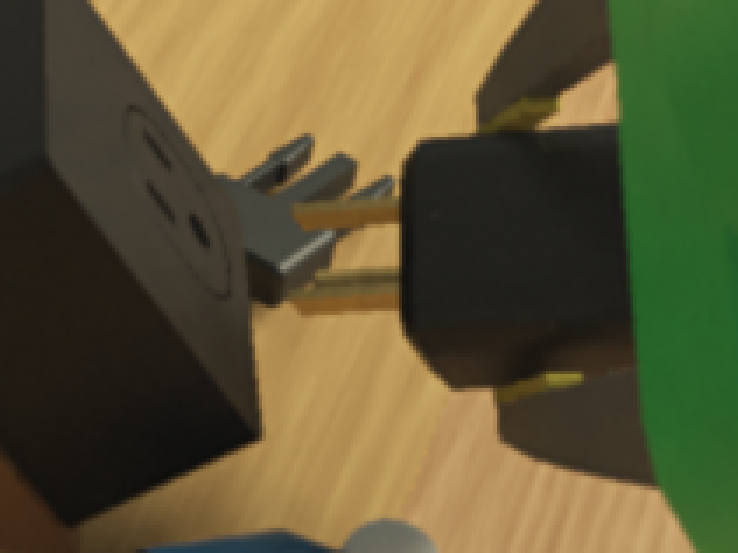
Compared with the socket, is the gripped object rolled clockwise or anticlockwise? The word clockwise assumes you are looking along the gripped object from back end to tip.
Anticlockwise
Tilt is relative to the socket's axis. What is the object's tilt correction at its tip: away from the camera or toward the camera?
The tip needs 4° toward the camera.
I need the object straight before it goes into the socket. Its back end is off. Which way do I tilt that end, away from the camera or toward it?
Away from the camera.
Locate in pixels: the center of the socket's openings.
[178, 202]
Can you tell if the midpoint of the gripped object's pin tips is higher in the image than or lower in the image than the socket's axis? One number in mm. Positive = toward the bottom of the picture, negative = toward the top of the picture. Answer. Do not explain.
16.7
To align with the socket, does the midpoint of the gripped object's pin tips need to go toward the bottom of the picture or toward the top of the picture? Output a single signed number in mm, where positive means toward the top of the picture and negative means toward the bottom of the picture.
16.7
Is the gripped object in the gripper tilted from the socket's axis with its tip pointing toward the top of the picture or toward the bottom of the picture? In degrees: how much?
21° up
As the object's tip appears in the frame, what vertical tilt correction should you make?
Tip tilted down
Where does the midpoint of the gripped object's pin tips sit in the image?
[305, 273]
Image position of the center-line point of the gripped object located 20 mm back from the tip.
[446, 263]
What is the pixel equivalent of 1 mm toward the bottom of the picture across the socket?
7.1
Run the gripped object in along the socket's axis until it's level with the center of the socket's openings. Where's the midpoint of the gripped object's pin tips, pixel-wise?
[230, 309]
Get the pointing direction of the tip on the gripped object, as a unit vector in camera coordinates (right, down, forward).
[-0.91, 0.11, 0.40]
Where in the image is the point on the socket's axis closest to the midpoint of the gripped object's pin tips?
[251, 165]
